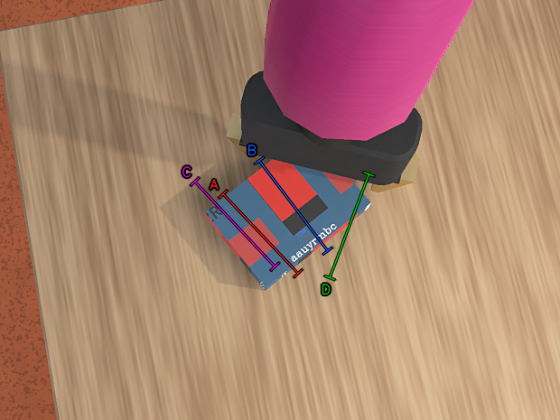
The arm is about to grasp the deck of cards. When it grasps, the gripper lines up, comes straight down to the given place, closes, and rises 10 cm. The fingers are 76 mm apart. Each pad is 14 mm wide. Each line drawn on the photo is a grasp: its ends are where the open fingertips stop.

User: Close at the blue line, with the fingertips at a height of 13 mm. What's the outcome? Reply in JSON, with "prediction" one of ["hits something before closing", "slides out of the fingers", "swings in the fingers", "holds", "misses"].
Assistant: {"prediction": "holds"}
